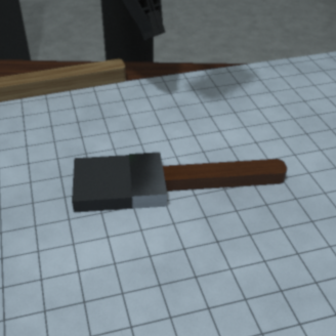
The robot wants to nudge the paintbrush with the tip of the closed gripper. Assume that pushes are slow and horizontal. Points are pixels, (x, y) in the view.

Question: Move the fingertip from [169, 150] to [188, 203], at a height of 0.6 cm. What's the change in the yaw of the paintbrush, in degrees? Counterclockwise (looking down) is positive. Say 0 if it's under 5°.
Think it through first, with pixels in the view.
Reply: In the view, it goes mostly down.
The center of mass is at [158, 178].
The push's line passes right of the center of mass.
Pushing down, right of the center of mass, turns it clockwise.
Answer: -24
